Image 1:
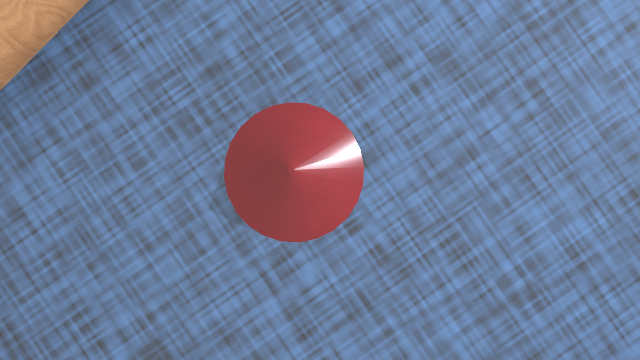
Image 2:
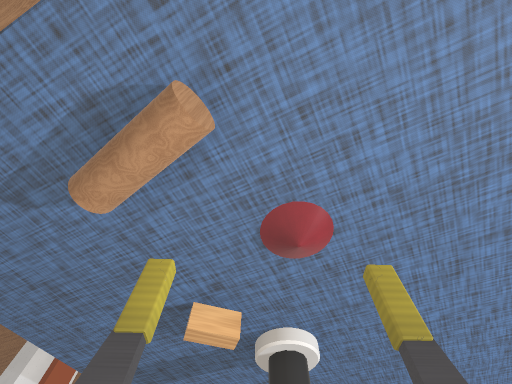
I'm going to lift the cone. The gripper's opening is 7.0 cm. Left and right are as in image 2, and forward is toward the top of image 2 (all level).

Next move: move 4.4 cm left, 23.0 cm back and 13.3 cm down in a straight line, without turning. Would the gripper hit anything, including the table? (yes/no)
yes
